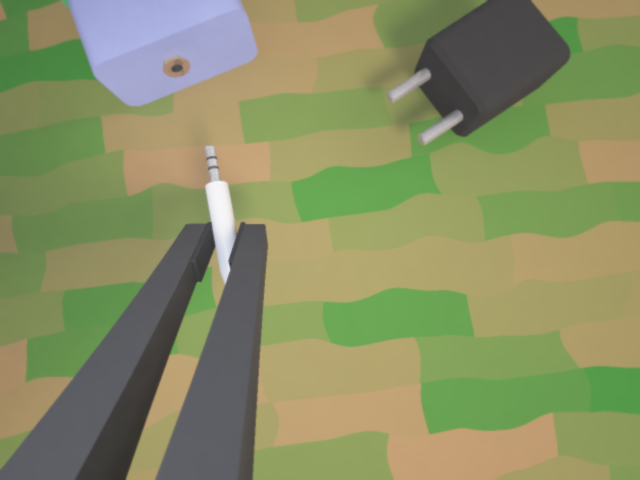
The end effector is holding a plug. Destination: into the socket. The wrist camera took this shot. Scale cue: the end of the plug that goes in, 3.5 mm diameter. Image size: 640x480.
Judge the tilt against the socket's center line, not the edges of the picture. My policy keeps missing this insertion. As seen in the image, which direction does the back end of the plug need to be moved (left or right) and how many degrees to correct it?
Right, 10.3 degrees

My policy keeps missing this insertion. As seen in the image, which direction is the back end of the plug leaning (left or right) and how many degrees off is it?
Left, 10.3 degrees

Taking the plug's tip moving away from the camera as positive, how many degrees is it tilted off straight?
2.4°

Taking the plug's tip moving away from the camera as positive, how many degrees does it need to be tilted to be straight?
-2.4°

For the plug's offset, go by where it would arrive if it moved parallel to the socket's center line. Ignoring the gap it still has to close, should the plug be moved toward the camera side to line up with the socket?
No

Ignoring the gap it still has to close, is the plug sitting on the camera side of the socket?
Yes
